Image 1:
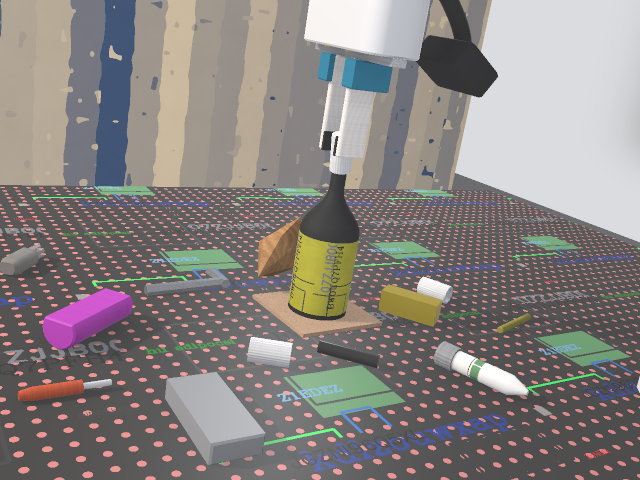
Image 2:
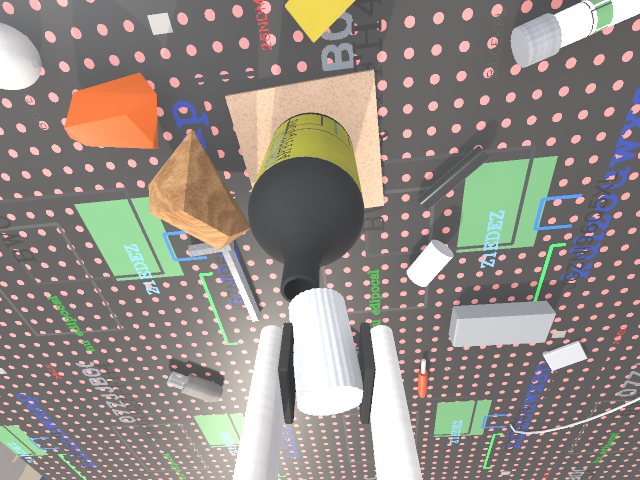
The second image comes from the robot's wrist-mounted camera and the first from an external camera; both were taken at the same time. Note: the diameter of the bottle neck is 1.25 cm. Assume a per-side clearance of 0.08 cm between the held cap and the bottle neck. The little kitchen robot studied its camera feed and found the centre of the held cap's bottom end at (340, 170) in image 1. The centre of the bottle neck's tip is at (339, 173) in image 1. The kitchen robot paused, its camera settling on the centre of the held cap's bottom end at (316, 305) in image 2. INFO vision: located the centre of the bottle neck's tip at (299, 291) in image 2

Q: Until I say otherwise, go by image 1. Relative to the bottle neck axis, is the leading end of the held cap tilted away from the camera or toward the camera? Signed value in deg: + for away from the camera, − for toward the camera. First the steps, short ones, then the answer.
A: If it were straight, the held cap would be seen about 79° from end-on
It's seen about 67° from end-on
Its rear end leans 79 - 67 = 12° toward the camera, so its leading end points away from the camera
So: +12
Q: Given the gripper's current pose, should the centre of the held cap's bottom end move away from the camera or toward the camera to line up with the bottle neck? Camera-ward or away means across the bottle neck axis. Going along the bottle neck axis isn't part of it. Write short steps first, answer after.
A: Image 1: leading end at (340, 170), bottle neck at (339, 173)
Image 2: leading end at (316, 305), bottle neck at (299, 291)
Let g be the gap along the axis, d the offset away from image 1's camera, and s the offset to the right in image 1
s ≈ 0.5 mm
In image 1 it looks 2.7 mm out along the axis: 0.98 g + 0.2 d = 2.7
In image 2 it looks 5.7 mm across the axis (right is positive): -0.92 d + 0.39 s = 5.7
Solving: g = 4.0 mm, d = -6.0 mm
So: Away
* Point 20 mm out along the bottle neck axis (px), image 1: (343, 149)
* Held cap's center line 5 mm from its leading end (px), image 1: (340, 164)
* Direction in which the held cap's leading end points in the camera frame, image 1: [-0.06, 0.87, 0.48]
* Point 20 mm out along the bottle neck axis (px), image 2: (295, 341)
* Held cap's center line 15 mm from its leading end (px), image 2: (323, 348)
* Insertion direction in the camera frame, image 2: [0.01, -0.56, 0.83]
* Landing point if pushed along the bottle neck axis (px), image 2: (316, 296)
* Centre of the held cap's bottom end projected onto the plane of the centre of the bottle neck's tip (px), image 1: (339, 174)
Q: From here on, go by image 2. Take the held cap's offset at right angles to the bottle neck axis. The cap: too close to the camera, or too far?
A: Too far
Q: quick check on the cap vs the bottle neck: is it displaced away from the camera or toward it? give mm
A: away from the camera, 2.1 mm
